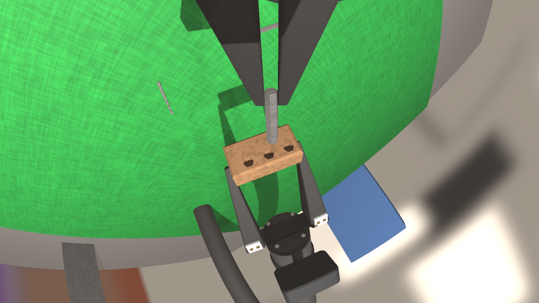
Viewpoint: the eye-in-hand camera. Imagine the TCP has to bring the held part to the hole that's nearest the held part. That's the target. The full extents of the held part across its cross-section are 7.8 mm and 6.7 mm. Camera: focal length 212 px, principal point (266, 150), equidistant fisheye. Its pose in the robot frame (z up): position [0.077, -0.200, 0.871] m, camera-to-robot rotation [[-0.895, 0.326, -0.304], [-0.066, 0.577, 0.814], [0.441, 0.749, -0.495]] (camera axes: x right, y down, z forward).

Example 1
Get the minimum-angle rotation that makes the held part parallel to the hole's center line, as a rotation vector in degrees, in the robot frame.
[-9, -1, 6]
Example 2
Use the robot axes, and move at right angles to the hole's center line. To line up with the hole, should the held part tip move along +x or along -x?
+x
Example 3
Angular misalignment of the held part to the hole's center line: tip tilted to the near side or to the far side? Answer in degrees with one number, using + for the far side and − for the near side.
-10.8
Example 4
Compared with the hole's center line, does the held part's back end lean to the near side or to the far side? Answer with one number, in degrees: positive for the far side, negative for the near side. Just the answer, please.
10.8
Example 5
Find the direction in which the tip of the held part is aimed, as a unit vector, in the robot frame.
[-0.08, 0.99, 0.08]
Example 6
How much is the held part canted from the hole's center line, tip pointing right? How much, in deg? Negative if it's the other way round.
-2.0
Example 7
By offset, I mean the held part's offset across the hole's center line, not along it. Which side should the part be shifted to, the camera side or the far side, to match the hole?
The far side, 1.8 mm.
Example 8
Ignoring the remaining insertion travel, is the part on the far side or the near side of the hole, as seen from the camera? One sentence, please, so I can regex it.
It is on the near side.
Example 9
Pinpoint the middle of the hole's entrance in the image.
(268, 154)
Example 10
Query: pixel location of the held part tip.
(272, 140)
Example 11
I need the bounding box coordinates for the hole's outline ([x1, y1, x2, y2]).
[263, 149, 273, 159]
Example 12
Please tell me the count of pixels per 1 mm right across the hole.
1.3
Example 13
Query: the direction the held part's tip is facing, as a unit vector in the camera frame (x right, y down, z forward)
[0.04, 0.61, 0.79]
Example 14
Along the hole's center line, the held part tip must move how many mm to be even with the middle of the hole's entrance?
24.6 mm
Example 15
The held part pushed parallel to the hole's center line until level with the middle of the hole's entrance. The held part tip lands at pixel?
(273, 156)
